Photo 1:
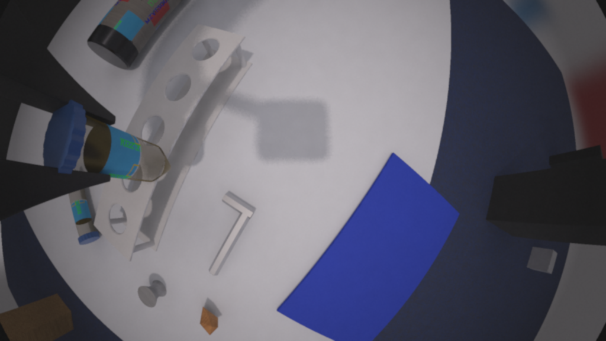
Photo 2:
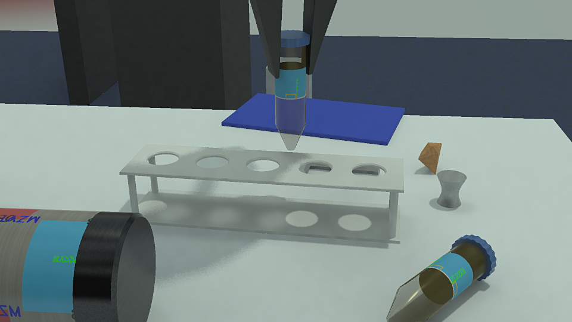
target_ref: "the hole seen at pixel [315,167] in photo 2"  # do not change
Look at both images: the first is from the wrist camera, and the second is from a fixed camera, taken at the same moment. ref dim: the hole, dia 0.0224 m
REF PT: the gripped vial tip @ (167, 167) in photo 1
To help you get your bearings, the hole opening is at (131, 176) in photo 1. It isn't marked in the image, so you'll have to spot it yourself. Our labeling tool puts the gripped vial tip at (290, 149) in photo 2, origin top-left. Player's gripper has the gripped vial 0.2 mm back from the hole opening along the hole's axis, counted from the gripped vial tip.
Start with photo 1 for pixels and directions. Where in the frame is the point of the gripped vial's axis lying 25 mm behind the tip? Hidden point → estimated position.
(144, 161)
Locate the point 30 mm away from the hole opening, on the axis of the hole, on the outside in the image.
(101, 171)
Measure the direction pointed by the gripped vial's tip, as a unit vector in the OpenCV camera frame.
[-0.06, 0.11, 0.99]
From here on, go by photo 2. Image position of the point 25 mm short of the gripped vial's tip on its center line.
(290, 116)
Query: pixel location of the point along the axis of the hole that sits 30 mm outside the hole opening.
(315, 125)
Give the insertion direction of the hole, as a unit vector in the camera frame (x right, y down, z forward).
[0.01, 0.91, 0.41]
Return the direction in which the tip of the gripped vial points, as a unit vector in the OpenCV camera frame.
[0.01, 0.91, 0.41]
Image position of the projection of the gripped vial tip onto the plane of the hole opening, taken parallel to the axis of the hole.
(290, 149)
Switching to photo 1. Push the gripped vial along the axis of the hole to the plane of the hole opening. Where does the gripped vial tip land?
(167, 167)
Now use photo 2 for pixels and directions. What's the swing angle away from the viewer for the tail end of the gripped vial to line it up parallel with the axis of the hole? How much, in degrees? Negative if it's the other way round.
0
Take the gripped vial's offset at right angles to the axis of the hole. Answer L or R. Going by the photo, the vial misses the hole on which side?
L
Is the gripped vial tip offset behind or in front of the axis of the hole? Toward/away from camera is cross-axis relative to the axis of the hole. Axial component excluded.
Behind
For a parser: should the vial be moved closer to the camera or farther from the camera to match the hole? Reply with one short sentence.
It should be moved closer to the camera.
